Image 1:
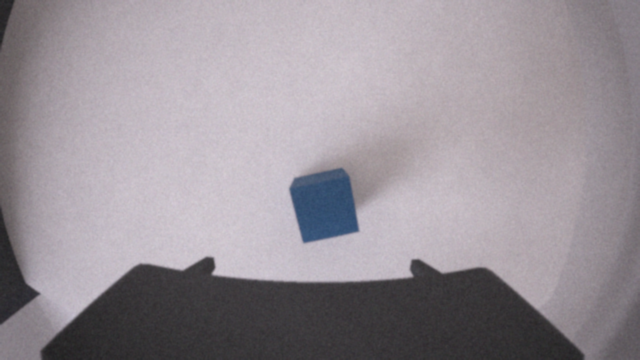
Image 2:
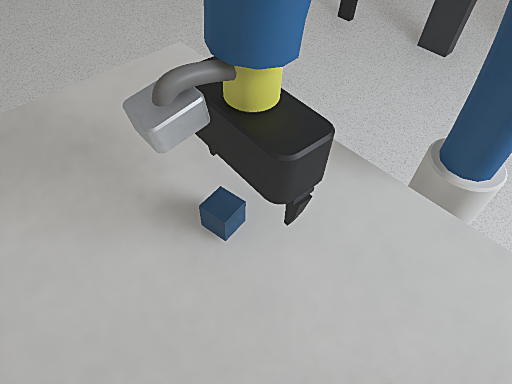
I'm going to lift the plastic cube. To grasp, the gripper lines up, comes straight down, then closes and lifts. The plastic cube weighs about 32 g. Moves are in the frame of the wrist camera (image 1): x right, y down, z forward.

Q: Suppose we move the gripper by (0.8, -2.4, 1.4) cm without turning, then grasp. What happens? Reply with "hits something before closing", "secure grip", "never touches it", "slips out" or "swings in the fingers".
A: secure grip

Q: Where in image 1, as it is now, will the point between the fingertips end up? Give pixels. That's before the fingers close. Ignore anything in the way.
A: (327, 219)

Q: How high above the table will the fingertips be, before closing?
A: 2.8 cm
